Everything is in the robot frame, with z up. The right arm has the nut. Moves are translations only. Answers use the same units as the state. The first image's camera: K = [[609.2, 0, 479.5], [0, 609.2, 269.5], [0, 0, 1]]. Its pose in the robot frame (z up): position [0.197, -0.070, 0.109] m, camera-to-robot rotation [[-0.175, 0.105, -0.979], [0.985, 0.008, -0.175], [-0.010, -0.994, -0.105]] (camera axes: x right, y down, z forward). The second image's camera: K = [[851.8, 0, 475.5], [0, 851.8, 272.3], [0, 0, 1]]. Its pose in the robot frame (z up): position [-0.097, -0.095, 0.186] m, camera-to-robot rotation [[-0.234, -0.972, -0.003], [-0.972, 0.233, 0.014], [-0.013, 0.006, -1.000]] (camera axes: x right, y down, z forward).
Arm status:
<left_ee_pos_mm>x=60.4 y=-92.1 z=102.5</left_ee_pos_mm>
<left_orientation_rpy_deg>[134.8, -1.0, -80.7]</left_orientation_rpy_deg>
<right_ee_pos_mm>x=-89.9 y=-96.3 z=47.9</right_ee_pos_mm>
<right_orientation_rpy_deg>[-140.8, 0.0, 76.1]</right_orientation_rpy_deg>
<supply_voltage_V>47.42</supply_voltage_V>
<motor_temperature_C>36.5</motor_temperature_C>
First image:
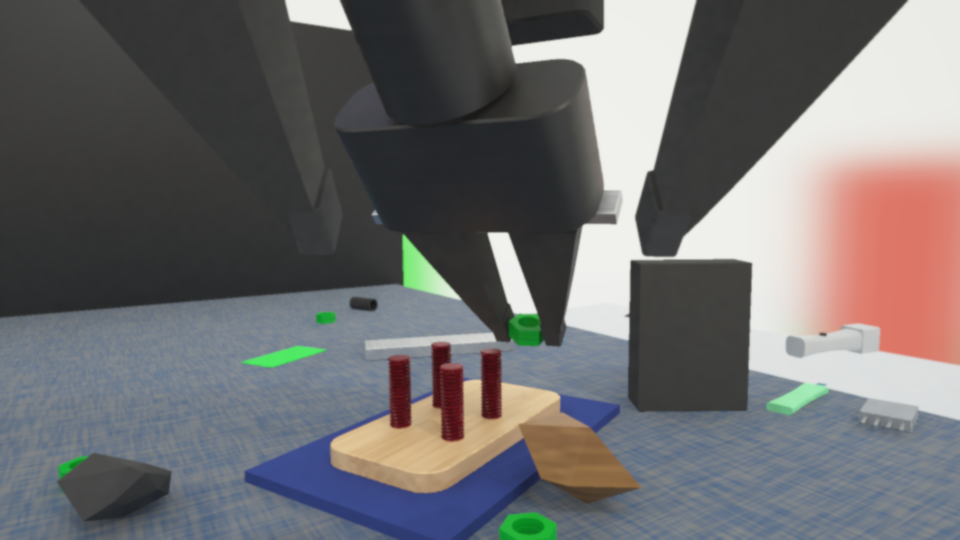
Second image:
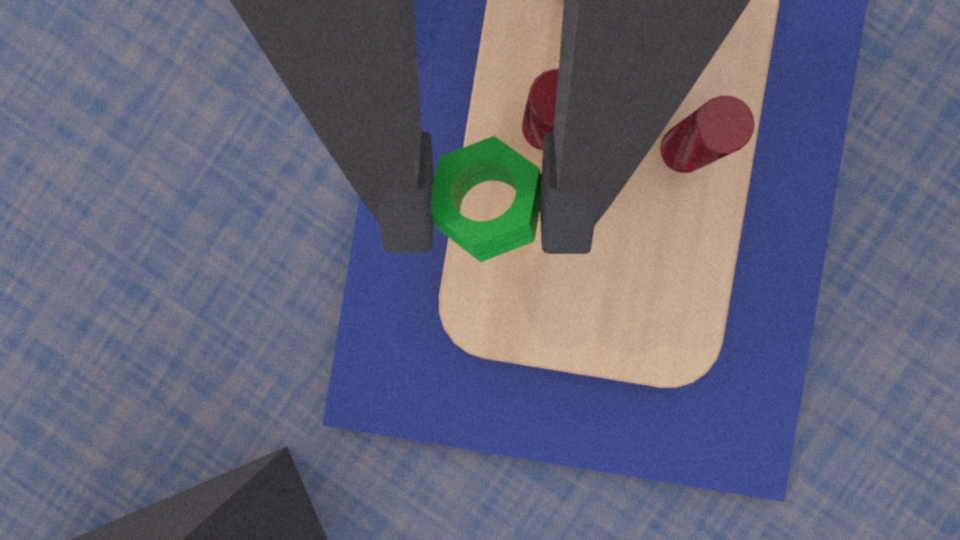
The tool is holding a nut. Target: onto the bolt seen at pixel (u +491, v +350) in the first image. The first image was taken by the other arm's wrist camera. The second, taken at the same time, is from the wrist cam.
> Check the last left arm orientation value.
[134.8, -1.0, -80.7]
